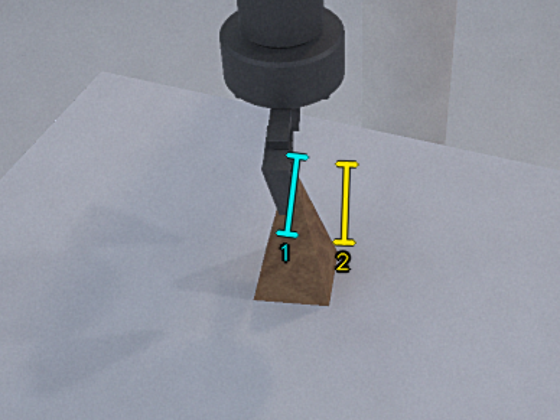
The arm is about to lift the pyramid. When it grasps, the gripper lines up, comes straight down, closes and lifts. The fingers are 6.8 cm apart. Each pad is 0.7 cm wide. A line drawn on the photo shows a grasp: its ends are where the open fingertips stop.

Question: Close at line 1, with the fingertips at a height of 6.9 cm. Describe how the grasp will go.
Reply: It's held firmly, and lifts cleanly.
